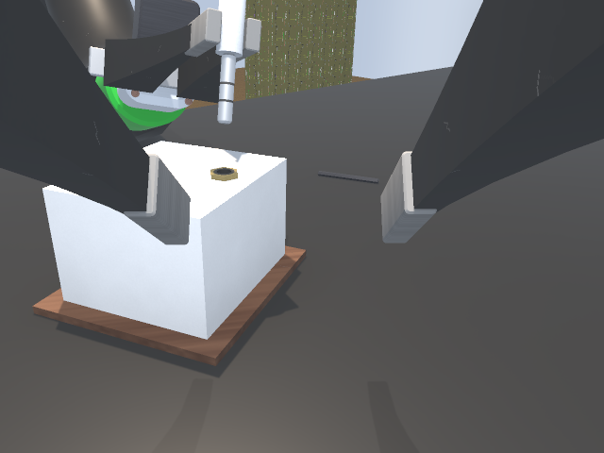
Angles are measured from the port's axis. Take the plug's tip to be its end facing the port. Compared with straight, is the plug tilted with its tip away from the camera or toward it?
It's tilted with its tip toward the camera.

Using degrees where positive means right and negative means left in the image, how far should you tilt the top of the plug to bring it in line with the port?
-6°

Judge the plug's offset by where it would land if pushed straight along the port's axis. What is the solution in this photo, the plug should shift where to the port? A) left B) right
A
